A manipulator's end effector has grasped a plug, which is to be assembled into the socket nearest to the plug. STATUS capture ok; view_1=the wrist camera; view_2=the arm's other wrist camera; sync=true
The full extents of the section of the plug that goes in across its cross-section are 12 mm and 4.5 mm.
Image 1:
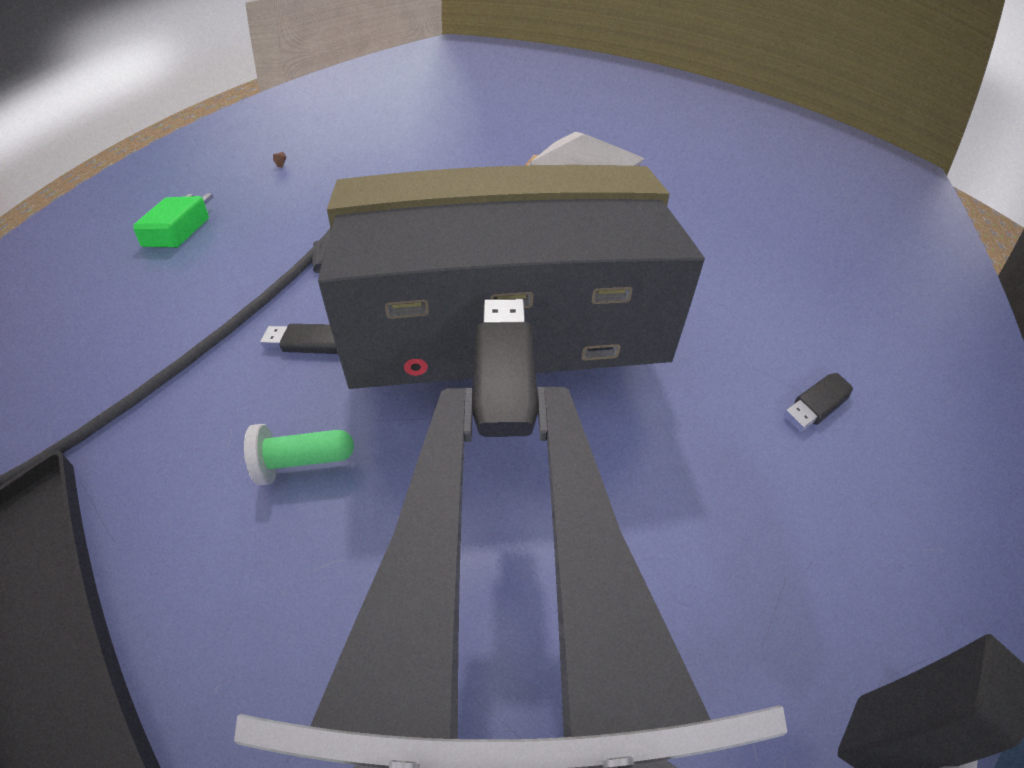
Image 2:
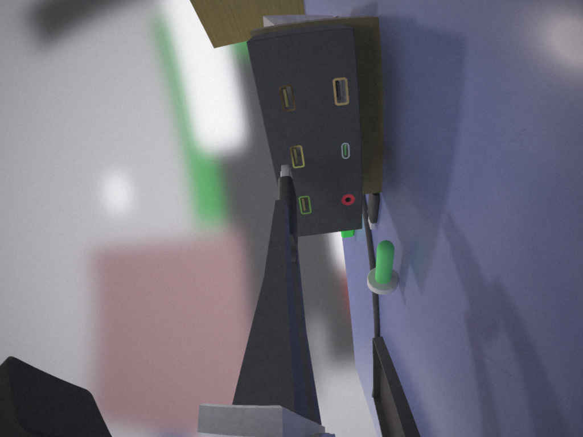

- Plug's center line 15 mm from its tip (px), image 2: (287,191)
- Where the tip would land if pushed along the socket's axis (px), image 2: (287,164)
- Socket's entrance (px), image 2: (297,156)
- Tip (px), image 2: (287,173)
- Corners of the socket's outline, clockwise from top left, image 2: (291,147), (300,146), (303,165), (294,166)
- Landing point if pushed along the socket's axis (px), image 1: (500,286)
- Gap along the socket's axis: 9.7 mm

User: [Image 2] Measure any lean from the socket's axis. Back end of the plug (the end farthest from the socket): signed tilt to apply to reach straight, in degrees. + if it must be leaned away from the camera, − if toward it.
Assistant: -7°

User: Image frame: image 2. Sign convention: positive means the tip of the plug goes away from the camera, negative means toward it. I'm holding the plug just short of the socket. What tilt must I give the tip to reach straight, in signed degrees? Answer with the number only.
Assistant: 7

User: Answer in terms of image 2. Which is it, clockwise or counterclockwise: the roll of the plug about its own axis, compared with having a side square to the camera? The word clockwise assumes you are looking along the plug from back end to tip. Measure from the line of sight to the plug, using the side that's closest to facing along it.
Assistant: Counterclockwise
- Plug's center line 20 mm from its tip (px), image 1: (504,349)
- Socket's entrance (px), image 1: (511,301)
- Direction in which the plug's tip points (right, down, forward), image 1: [-0.02, -0.73, 0.68]

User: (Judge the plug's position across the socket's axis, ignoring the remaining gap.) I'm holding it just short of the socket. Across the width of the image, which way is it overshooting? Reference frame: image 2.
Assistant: To the left.
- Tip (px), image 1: (503,305)
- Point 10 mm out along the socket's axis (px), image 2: (297,165)

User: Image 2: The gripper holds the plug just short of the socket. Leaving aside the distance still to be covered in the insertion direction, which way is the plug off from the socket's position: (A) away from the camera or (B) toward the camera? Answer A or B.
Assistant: A
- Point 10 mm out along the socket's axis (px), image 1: (516,320)
